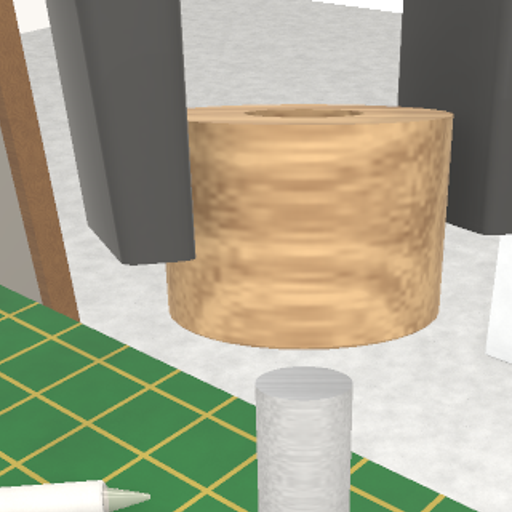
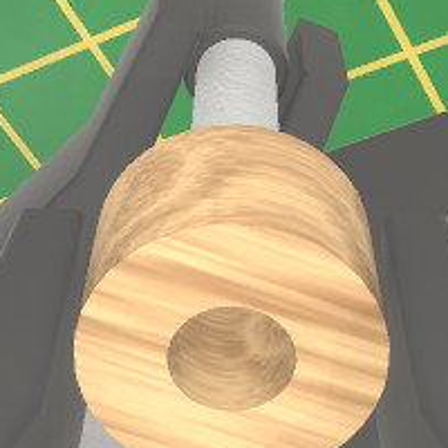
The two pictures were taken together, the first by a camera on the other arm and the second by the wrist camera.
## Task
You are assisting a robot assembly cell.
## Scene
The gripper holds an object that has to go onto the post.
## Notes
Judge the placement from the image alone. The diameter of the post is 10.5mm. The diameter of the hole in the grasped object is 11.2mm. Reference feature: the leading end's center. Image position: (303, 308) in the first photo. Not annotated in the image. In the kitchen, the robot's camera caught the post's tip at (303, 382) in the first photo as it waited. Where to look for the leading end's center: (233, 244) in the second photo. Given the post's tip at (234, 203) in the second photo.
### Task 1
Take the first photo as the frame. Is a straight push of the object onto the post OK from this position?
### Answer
Yes. It's lined up and straight, so slide it straight on.
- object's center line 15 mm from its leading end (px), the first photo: (303, 152)
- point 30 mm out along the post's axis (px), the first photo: (303, 71)
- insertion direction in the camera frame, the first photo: [0.00, 0.89, 0.45]
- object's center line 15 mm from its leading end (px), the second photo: (232, 335)
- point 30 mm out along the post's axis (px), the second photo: (231, 386)
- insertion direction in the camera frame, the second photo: [0.00, -0.42, 0.91]
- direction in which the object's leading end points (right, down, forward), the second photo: [0.00, -0.42, 0.91]
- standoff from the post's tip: 0.0080 m
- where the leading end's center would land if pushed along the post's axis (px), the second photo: (234, 203)
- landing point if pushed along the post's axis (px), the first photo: (303, 382)
